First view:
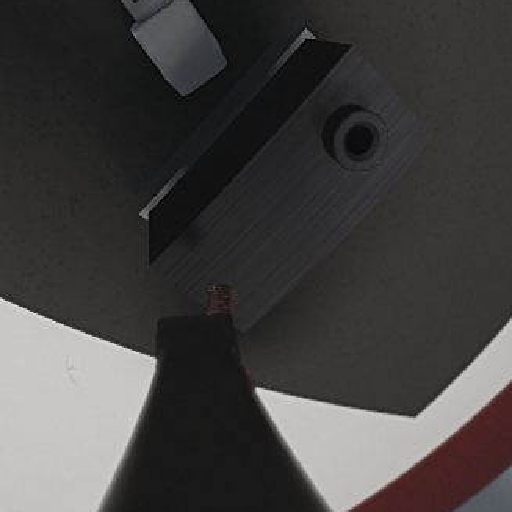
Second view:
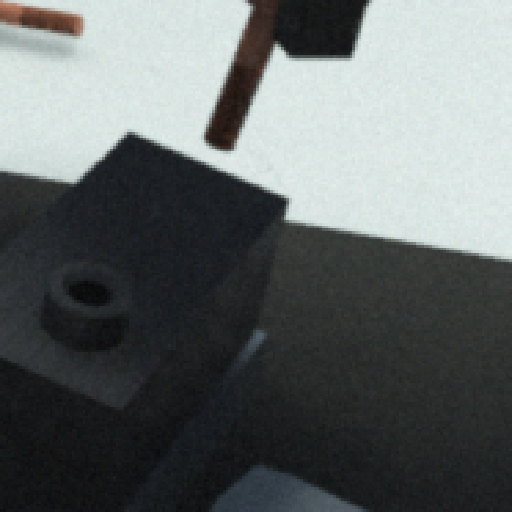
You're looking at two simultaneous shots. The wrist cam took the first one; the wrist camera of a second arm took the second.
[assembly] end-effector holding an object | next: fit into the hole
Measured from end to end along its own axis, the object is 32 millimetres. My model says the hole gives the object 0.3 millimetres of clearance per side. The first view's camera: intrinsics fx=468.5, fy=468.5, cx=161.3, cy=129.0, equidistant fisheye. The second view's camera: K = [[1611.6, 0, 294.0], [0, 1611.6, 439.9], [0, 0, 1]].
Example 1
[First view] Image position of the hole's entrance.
(362, 142)

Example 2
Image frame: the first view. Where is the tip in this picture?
(222, 293)

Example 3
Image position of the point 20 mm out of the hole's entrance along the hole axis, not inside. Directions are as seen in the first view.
(408, 171)

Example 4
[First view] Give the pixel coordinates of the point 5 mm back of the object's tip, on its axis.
(221, 308)

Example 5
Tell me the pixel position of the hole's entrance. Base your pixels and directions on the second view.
(91, 287)

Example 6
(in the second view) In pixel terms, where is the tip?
(218, 143)

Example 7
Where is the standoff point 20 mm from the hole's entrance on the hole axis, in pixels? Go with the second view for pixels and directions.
(110, 178)

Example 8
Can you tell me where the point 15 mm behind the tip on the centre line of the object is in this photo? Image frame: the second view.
(248, 64)

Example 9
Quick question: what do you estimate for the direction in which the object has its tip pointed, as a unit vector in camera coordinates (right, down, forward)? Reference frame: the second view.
[-0.36, 0.77, 0.52]

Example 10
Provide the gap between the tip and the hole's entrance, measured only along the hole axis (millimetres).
4

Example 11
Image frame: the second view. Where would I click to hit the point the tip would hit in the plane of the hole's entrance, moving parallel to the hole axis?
(213, 163)

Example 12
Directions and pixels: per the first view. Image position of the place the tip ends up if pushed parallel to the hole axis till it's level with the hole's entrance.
(219, 283)

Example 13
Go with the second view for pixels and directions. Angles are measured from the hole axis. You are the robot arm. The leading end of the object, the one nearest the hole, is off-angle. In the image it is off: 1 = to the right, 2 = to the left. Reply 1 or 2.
2

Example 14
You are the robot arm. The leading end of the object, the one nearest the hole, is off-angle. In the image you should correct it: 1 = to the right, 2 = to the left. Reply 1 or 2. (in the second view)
1

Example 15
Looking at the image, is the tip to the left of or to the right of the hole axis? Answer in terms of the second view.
Right

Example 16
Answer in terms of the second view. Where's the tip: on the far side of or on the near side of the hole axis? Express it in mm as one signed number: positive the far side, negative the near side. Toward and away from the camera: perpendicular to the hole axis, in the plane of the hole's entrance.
41

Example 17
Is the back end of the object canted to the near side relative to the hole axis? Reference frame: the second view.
No

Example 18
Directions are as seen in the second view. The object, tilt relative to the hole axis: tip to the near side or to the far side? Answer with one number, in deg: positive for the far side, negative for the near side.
-8
